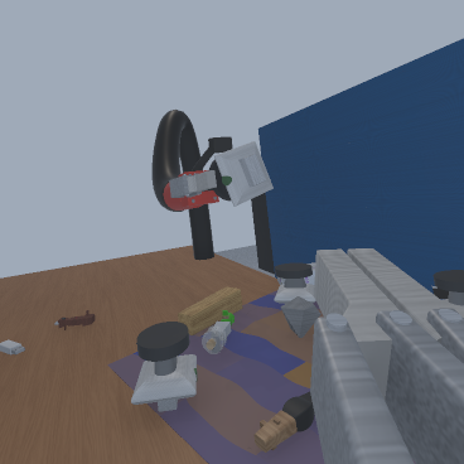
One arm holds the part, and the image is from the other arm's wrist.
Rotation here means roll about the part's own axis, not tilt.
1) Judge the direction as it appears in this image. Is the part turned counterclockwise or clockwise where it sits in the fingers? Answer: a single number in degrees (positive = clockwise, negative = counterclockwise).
-15.1
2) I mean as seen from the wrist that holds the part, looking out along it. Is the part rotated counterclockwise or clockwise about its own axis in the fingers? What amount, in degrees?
Clockwise, 15.1°
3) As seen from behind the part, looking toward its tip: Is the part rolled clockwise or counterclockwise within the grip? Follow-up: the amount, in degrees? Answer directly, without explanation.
Clockwise, 15.1°
